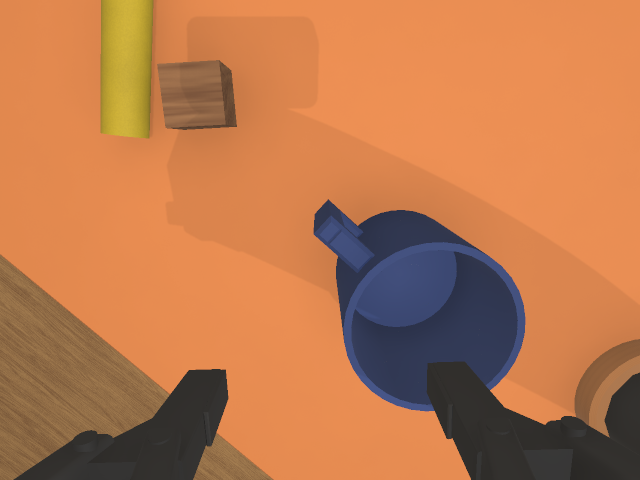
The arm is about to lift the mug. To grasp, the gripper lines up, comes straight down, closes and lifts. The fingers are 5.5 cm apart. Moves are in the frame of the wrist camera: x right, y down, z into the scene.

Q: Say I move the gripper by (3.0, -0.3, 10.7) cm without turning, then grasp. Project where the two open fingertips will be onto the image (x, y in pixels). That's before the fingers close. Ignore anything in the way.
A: (328, 309) and (433, 305)

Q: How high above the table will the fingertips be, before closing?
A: 6.1 cm

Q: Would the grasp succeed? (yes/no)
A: yes
